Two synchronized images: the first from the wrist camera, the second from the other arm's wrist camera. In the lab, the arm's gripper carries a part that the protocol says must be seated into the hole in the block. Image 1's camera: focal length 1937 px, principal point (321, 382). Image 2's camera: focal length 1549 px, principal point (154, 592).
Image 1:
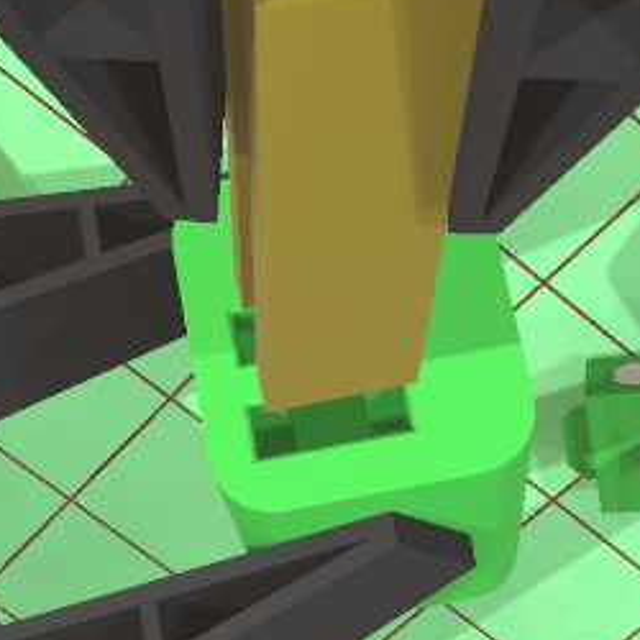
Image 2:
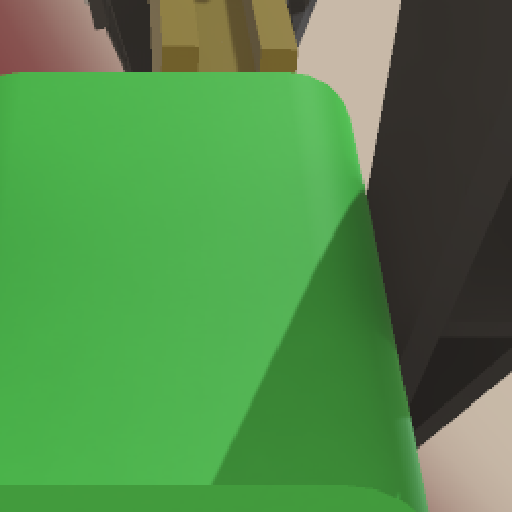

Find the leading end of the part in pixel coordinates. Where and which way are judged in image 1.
(325, 327)

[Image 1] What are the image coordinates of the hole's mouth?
(320, 369)

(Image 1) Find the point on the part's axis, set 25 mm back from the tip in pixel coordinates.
(331, 199)

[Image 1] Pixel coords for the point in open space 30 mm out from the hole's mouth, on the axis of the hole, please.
(296, 249)

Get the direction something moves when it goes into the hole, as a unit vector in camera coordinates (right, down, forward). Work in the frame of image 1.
[0.07, 0.32, 0.95]

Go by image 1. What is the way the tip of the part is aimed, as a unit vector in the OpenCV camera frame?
[-0.02, 0.35, 0.94]

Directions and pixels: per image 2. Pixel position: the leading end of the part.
(225, 114)

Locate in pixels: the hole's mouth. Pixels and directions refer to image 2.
(201, 199)

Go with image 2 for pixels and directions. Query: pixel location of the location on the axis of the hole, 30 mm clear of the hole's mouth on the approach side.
(194, 54)

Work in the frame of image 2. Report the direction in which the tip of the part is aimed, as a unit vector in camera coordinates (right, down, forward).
[0.02, 0.62, -0.79]

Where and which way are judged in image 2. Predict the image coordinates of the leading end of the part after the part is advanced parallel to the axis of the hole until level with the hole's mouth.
(232, 210)

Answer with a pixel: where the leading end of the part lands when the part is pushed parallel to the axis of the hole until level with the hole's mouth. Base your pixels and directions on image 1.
(337, 395)

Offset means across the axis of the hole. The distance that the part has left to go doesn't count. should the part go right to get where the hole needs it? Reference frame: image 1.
no

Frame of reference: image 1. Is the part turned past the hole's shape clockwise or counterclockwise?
counterclockwise

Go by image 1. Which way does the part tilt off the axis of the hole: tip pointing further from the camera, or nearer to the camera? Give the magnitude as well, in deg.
1 degree nearer

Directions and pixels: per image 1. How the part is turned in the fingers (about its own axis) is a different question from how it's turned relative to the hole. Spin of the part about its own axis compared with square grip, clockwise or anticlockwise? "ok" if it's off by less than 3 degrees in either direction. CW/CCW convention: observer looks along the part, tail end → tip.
Anticlockwise

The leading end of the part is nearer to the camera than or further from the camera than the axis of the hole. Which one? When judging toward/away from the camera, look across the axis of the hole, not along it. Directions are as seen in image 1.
Nearer

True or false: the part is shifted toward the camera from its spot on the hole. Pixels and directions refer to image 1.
True

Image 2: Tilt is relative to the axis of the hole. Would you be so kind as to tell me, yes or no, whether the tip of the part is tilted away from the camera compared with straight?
No
